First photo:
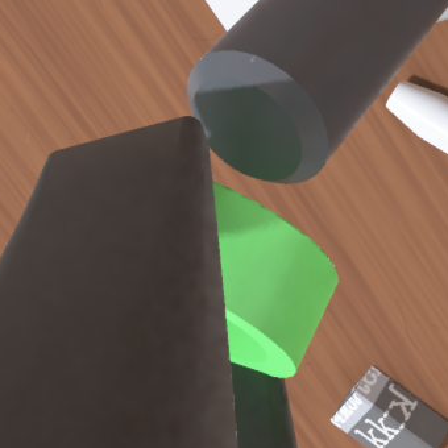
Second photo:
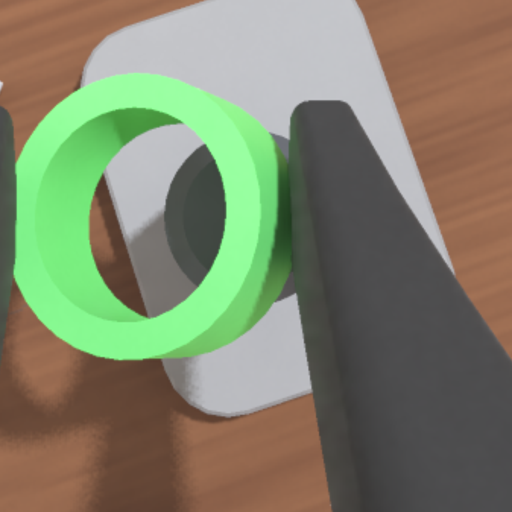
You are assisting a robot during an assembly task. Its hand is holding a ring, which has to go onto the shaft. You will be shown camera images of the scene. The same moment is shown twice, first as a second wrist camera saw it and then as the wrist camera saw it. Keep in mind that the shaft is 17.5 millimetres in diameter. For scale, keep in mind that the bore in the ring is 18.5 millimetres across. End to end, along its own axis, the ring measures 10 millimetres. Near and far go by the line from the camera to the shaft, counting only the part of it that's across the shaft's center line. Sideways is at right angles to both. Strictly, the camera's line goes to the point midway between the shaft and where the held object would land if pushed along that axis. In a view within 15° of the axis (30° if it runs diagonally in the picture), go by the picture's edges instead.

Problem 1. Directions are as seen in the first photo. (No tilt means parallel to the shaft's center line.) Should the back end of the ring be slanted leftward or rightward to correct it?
It should be slanted leftward.
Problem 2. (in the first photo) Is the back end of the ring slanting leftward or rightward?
It slants rightward.
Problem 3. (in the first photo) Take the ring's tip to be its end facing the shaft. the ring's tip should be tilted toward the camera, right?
no
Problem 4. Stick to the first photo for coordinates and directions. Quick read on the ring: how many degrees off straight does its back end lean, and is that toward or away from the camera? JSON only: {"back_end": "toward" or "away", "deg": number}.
{"back_end": "away", "deg": 18}
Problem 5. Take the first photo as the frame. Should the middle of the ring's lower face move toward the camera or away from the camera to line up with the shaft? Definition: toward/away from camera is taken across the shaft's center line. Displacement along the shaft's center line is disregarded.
Toward
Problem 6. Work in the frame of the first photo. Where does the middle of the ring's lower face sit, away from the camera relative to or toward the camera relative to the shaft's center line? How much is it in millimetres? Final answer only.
4.4 mm away
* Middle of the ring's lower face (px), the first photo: (230, 228)
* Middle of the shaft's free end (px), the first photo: (246, 130)
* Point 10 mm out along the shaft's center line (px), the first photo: (194, 188)
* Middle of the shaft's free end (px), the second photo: (250, 216)
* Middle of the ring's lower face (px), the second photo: (176, 221)
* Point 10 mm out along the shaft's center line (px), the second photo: (250, 215)
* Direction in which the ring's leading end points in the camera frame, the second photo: [0.39, 0.24, 0.89]
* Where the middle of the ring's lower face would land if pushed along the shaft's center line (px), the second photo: (180, 222)
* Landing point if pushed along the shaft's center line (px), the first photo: (268, 182)
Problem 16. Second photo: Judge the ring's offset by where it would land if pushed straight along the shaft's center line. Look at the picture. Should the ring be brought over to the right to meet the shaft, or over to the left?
right
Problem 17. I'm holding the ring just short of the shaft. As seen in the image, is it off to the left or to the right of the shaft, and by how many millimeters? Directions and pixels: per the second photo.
To the left, 7.0 mm
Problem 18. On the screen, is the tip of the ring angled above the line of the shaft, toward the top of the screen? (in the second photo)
No
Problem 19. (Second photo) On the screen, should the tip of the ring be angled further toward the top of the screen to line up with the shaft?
Yes
